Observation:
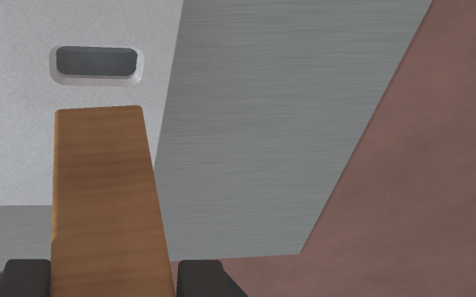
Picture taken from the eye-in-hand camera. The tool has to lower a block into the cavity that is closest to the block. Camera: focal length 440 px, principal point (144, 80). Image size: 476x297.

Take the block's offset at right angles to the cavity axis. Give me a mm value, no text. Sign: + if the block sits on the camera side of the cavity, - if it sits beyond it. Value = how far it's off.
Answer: 6

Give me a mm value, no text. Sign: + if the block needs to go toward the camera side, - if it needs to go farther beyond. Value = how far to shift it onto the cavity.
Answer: -6

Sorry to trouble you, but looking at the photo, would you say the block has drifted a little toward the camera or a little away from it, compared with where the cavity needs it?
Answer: toward

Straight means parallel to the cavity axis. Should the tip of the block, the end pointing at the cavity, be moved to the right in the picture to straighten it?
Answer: Yes

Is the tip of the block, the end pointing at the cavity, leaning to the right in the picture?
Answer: No

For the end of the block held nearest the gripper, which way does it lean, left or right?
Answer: right

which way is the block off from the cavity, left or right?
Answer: right

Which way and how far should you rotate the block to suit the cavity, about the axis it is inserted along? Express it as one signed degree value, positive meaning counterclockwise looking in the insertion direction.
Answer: -2°
